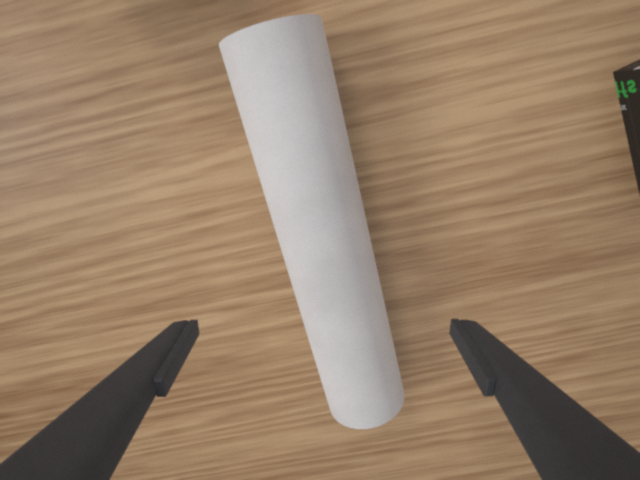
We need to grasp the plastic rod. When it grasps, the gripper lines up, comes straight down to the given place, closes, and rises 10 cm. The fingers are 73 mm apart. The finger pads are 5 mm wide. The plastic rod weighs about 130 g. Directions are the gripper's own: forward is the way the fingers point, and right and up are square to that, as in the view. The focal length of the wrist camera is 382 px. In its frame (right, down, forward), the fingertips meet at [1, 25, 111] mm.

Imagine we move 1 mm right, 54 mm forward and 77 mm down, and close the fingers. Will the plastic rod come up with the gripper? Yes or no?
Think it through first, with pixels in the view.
Open fingertips: [252, 401] and [400, 401]
Their height above the table: 7 mm
Way in: clear.
Between the pads: nothing. They close 4 mm to the side of it.
Answer: No

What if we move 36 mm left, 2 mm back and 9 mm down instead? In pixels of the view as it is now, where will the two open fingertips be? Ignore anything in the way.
[79, 355] and [325, 355]

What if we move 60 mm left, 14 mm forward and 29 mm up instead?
[4, 218] and [244, 217]

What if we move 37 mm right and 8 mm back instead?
[324, 342] and [595, 341]

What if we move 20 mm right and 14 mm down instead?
[269, 366] and [510, 365]
